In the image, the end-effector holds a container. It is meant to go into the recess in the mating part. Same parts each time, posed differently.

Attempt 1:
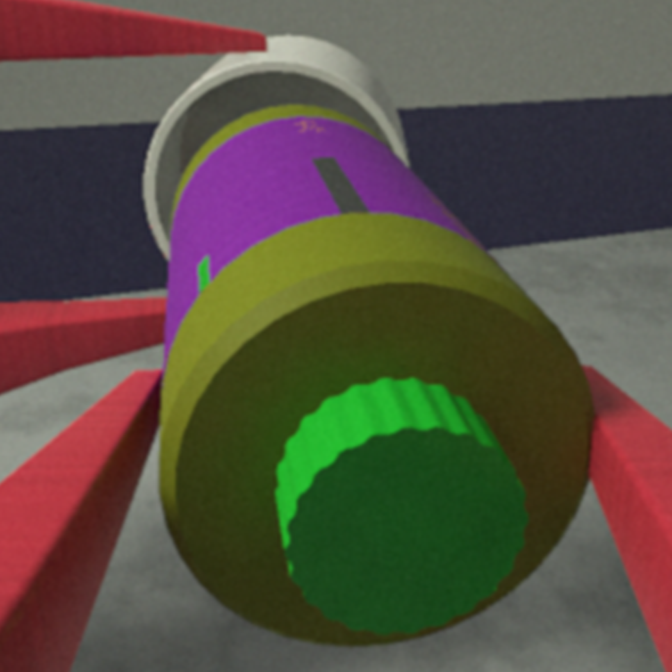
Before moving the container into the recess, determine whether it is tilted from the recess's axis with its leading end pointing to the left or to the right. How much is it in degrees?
9.1 deg left
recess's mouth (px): (279, 198)
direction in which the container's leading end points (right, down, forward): [-0.18, -0.39, 0.90]

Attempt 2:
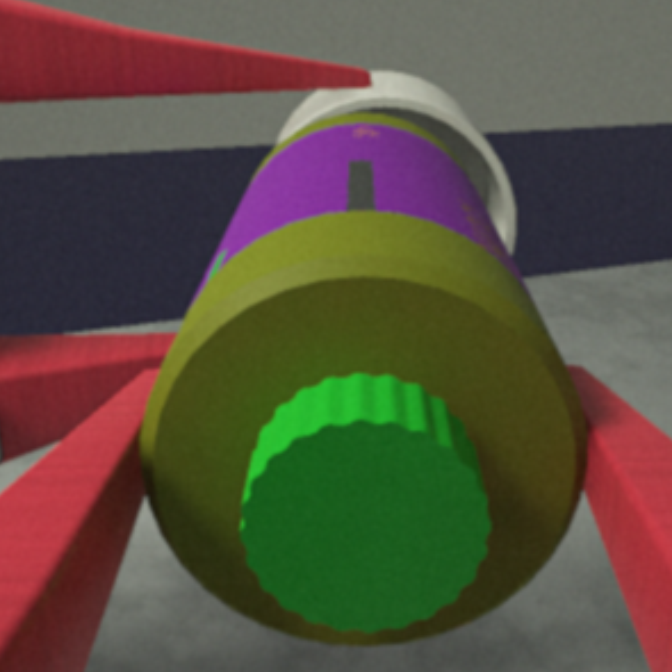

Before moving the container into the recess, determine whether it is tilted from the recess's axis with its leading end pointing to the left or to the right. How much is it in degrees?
0.0 deg
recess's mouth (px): (384, 231)
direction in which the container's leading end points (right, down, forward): [-0.01, -0.38, 0.93]

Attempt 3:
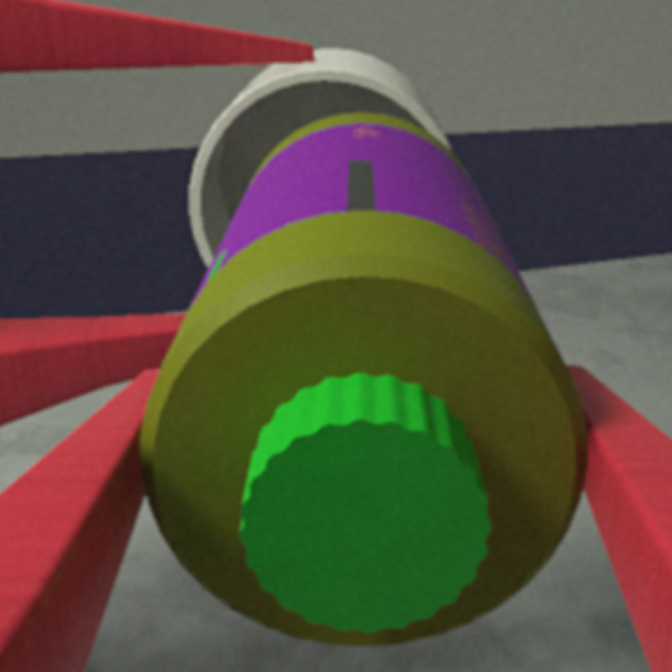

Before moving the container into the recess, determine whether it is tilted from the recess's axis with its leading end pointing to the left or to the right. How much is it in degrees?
0.0 deg
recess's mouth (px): (327, 210)
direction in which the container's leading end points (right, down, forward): [-0.01, -0.38, 0.93]

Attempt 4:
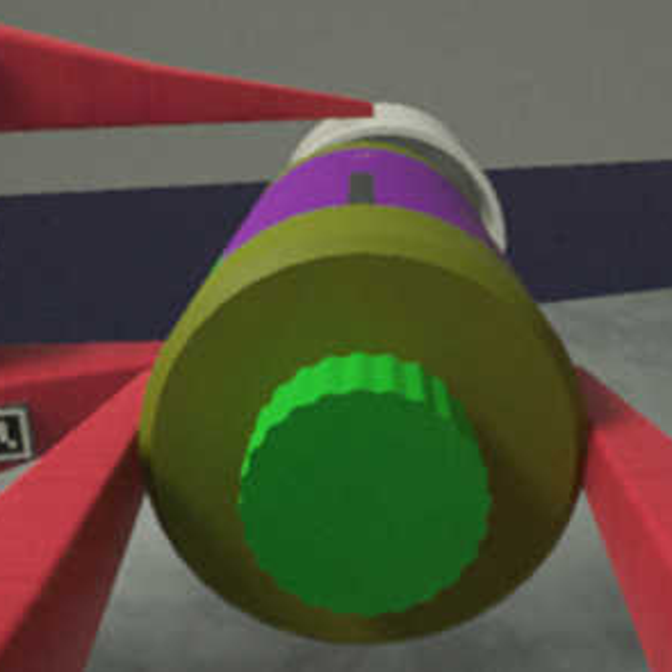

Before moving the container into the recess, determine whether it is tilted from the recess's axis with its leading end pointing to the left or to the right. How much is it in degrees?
0.1 deg right
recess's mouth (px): (385, 246)
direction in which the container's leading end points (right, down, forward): [-0.01, -0.30, 0.95]

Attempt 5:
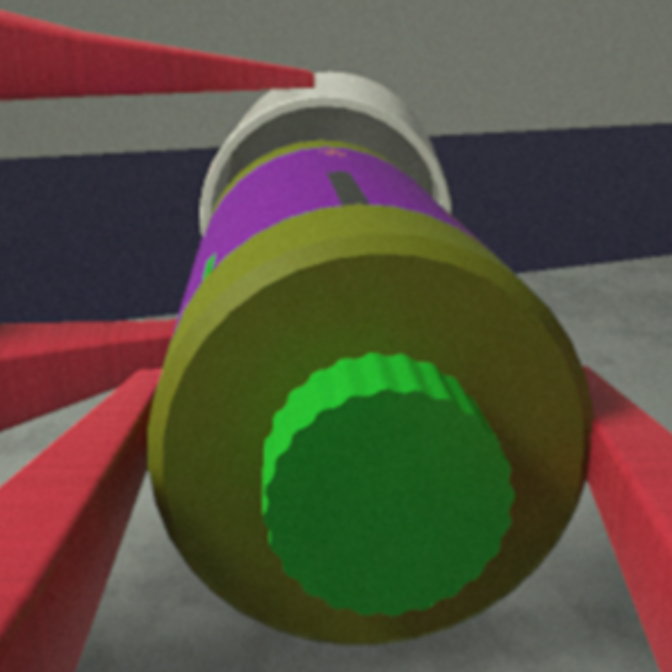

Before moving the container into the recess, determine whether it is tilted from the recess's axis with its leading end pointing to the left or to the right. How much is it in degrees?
5.0 deg left
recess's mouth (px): (326, 224)
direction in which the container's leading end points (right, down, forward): [-0.11, -0.30, 0.95]

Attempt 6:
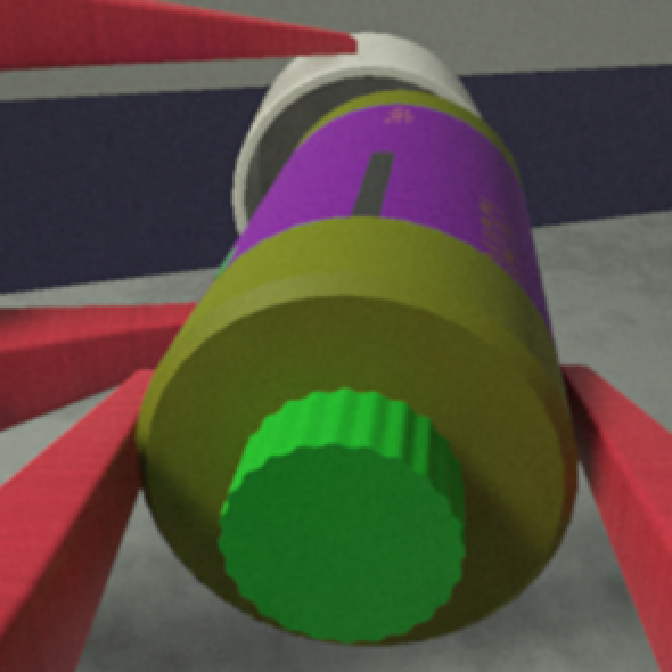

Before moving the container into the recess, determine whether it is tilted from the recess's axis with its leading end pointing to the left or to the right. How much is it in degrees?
5.7 deg right
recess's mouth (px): (369, 203)
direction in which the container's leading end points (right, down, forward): [0.09, -0.43, 0.90]

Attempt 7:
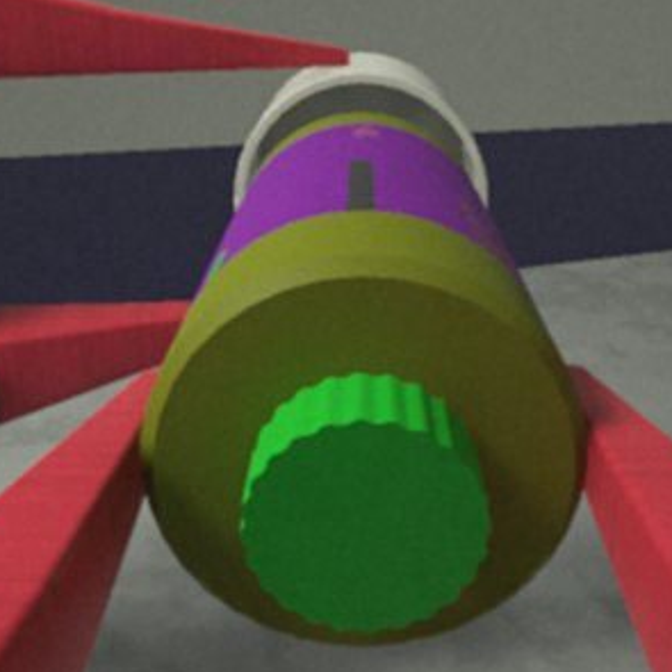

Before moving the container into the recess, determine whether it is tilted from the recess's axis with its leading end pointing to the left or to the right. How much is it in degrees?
0.0 deg
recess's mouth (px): (361, 202)
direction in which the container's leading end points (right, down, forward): [-0.01, -0.38, 0.93]
